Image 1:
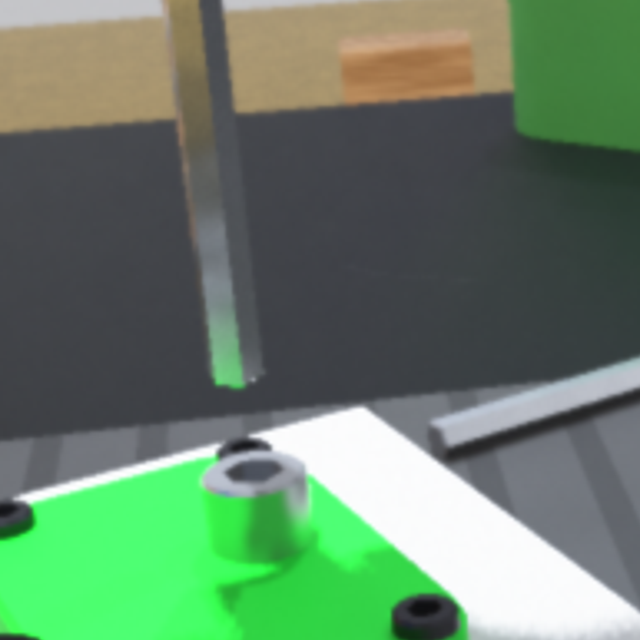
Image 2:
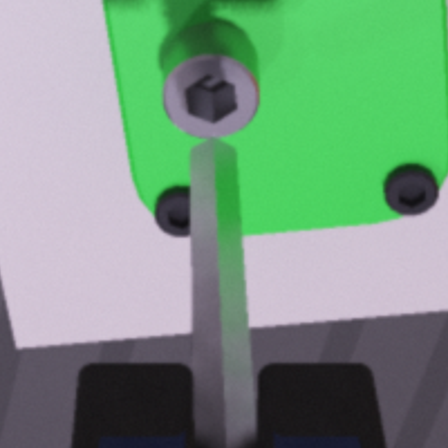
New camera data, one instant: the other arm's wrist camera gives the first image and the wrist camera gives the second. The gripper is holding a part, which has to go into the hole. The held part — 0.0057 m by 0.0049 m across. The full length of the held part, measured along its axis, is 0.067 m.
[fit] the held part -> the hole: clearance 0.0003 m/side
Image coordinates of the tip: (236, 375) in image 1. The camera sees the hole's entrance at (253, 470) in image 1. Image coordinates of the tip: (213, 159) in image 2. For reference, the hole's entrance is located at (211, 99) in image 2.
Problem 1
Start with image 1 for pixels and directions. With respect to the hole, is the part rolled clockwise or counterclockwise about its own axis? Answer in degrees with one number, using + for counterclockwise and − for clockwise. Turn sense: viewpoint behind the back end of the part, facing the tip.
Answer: -7
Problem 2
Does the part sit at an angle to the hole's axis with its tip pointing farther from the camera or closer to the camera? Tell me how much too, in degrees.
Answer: 7° farther
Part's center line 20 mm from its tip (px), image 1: (214, 192)
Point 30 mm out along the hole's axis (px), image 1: (217, 188)
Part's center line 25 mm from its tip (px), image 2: (217, 273)
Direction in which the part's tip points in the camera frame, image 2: [0.00, -0.43, 0.90]
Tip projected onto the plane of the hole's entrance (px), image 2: (213, 110)
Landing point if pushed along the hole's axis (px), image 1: (247, 466)
